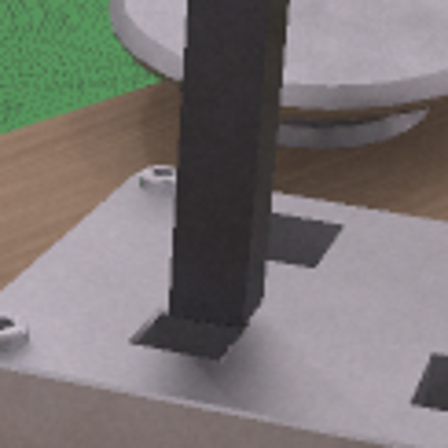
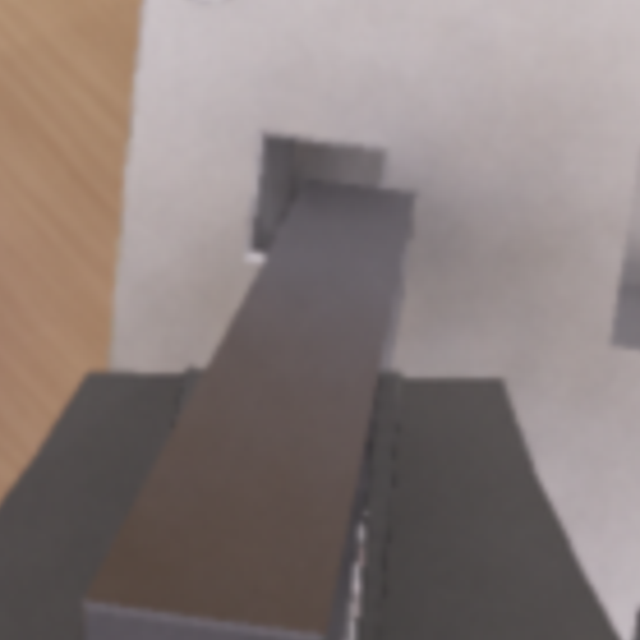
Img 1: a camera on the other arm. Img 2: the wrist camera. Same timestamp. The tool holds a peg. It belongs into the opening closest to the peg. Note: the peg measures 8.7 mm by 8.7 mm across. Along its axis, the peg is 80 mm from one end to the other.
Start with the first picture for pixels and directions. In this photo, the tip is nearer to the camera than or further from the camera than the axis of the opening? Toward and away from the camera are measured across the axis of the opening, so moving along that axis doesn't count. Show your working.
The first picture: tip at [216, 309], opening at [189, 333]
The second picture: tip at [356, 238], opening at [316, 204]
Let g be the gap along the axis, d the offset away from the first picture's camera, and s the offset to the right in the first picture
s ≈ 2.8 mm
In the first picture it looks 2.8 mm out along the axis: 0.91 g + 0.42 d = 2.8
In the second picture it looks 0.5 mm out along the axis: 0.24 g - 0.64 d + 0.73 s = 0.5
Solving: g = 1.7 mm, d = 3.0 mm
Answer: Further
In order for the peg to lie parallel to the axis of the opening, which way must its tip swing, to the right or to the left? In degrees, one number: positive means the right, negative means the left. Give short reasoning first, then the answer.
Tip at [216, 309]
30 mm back along its center line: [236, 44]
If it were straight, that would be at [235, 47]
The difference has a component of 0.1 px to the right
At about 9.56 px/mm, that's 0.1 / 9.56 = 0.0 mm
Its back end leans asin(0.0 / 30) = 0° that way
Answer: 0
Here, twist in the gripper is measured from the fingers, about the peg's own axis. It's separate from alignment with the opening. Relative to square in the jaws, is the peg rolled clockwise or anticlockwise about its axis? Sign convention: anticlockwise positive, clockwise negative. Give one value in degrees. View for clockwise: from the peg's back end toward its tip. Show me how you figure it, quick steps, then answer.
Across its tip, its midline runs from [179, 303] to [253, 316]
Square in the fingers, that would run from [178, 305] to [254, 314]
So it's rolled about 7° clockwise
Answer: -7
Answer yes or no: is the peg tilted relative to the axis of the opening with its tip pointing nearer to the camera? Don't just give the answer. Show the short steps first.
If it were straight, the peg would be seen about 66° from end-on
It's seen about 68° from end-on
Its back end leans 68 - 66 = 2° further from the camera, so its tip points nearer to the camera
Answer: Yes
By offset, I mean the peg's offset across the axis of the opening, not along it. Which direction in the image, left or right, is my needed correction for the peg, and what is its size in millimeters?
Left, 2.8 mm
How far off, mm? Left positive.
-2.8 mm
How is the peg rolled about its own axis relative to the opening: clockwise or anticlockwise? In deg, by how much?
1° anticlockwise
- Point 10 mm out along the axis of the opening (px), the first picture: [194, 249]
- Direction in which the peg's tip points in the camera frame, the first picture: [-0.09, 0.90, 0.42]
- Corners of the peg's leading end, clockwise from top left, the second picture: [307, 178], [416, 191], [404, 297], [296, 283]
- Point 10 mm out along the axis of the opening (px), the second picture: [298, 231]
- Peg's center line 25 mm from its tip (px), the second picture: [328, 321]
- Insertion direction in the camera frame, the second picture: [0.03, -0.15, 0.99]
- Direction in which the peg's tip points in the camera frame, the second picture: [-0.01, -0.15, 0.99]
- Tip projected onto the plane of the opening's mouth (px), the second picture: [358, 233]
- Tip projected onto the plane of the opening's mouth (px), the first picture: [215, 323]
